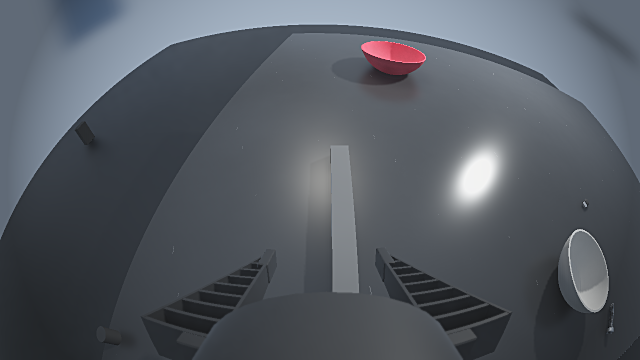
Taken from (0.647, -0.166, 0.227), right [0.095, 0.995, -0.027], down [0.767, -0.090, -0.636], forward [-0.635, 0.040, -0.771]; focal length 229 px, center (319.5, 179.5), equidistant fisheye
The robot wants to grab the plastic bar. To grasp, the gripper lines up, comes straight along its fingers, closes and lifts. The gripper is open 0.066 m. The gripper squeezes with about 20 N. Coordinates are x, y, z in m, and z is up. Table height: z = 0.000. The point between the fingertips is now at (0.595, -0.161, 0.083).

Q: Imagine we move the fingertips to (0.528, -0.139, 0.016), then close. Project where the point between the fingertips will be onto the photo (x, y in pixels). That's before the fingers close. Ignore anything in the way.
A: (339, 218)

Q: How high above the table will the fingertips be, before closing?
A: 0.016 m

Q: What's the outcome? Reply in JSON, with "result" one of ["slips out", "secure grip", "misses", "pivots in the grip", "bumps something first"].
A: {"result": "secure grip"}
